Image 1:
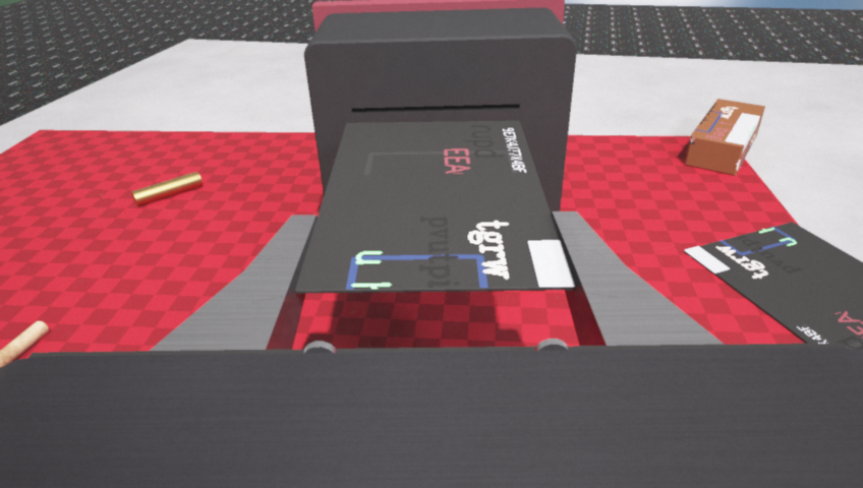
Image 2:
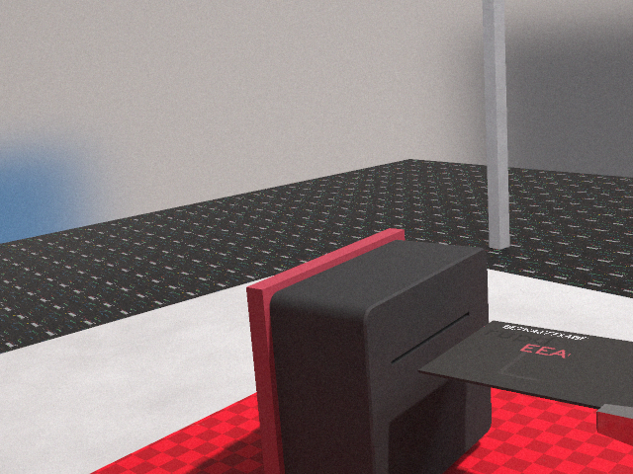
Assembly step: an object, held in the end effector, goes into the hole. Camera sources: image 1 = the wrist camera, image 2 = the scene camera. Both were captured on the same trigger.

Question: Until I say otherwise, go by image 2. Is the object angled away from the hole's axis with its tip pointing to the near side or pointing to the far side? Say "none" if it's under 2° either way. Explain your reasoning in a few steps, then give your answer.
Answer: If it were straight, the object would be seen about 64° from end-on
It's seen about 64° from end-on
Its rear end leans 64 - 64 = 0°
Final answer: none

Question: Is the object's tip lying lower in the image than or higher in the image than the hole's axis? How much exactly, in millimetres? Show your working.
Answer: Tip at [457, 344], hole at [433, 336]
Gap along the axis ≈ 10.1 mm
Pushed straight in, it lands at [431, 339]
Its miss has a component of 3.2 px toward the bottom of the picture
Scale that way ≈ 2.86 px/mm
Offset = 3.2 / 2.86 = 1.1 mm
Final answer: 1.1 mm lower

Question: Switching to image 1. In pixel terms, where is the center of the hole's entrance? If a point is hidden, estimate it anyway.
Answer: [435, 108]

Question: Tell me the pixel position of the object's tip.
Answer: [432, 122]

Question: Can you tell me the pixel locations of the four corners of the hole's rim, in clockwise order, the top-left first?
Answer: [353, 108], [517, 104], [517, 109], [353, 113]

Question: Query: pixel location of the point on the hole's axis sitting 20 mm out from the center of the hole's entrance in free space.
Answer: [436, 132]

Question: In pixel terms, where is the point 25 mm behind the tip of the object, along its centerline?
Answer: [433, 156]

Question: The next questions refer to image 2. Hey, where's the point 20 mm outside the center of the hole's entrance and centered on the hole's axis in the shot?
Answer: [485, 346]

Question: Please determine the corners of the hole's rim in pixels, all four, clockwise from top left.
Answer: [392, 360], [468, 311], [468, 316], [392, 365]

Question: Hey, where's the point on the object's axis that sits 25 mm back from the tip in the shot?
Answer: [527, 356]

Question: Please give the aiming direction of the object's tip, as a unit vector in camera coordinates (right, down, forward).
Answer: [-0.80, -0.08, 0.60]

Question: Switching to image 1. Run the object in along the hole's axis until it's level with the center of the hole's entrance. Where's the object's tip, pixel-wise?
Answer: [432, 111]
